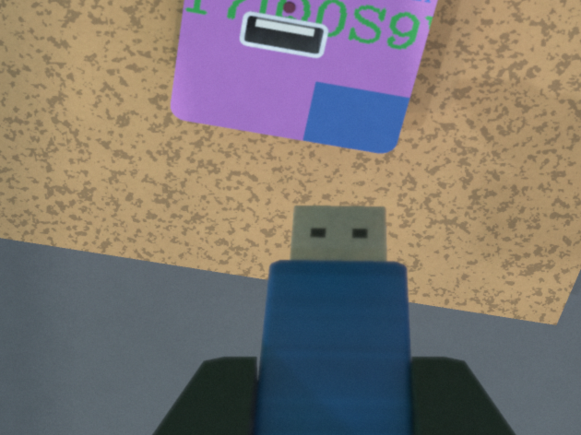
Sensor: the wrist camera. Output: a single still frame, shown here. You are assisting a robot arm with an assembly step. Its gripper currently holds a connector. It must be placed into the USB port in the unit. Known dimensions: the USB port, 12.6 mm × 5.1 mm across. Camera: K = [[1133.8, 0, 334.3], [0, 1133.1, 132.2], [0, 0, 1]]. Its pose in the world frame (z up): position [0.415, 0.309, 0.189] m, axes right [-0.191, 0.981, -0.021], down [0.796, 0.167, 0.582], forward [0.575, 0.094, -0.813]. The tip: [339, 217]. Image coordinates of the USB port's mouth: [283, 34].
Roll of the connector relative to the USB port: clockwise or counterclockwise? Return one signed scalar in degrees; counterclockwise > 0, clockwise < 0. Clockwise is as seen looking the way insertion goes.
11

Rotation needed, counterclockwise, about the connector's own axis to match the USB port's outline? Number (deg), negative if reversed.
-11

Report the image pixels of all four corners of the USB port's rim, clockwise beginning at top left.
[248, 14], [324, 28], [318, 54], [243, 41]

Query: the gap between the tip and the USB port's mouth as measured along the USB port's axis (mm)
44.8 mm

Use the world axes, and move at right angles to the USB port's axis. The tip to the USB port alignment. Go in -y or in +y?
-y

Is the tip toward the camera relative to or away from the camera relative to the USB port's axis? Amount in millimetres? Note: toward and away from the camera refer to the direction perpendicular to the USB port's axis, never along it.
Away, 0.6 mm

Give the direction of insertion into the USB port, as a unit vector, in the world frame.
[0.00, 0.00, -1.00]

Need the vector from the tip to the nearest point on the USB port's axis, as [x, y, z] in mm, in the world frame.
[0.7, -10.0, 0.0]

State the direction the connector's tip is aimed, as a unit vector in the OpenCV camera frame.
[0.02, -0.58, 0.81]

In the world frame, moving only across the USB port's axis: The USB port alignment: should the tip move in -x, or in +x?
+x

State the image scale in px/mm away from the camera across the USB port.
5.3

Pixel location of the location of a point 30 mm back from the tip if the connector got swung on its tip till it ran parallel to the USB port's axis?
[335, 392]

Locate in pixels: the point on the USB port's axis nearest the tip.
[264, 209]

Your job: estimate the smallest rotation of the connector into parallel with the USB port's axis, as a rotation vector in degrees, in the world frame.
[0, 0, 0]

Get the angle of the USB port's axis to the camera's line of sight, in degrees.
31°

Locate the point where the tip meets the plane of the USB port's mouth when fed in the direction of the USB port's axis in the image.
[344, 42]
